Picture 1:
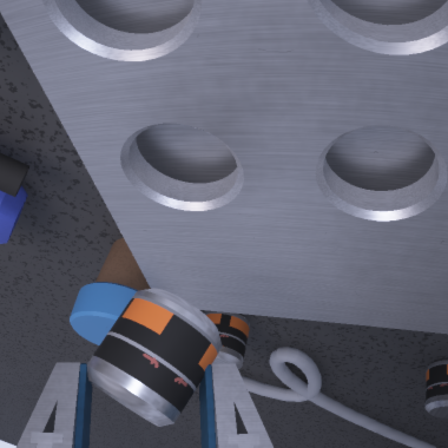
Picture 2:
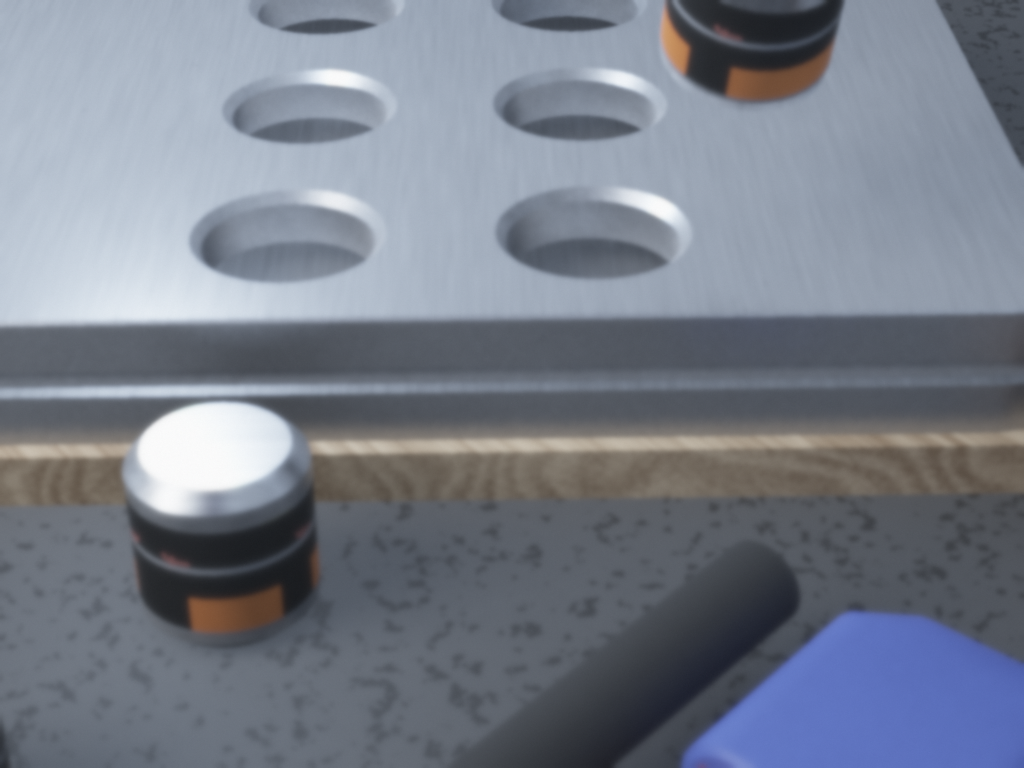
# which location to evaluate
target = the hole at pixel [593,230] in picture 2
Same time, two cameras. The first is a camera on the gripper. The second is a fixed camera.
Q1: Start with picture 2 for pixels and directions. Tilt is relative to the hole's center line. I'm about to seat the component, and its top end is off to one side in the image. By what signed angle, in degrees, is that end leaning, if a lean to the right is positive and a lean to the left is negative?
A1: 4.9°
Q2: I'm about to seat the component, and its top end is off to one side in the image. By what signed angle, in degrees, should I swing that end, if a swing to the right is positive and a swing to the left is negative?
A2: -4.9°
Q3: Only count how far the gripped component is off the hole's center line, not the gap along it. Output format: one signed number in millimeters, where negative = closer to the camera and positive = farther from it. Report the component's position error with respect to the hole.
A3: 2.9
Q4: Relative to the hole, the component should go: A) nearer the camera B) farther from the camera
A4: A
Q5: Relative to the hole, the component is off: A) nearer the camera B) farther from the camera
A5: B
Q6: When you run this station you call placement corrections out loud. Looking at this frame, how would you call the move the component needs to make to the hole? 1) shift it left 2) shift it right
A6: 1
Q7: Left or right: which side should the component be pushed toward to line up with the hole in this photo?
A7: left
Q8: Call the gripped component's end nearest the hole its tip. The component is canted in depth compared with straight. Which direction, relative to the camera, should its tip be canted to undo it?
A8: Toward the camera
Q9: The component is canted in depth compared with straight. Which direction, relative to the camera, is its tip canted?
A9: Away from the camera
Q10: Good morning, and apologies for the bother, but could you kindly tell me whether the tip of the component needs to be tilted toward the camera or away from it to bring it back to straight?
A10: Toward
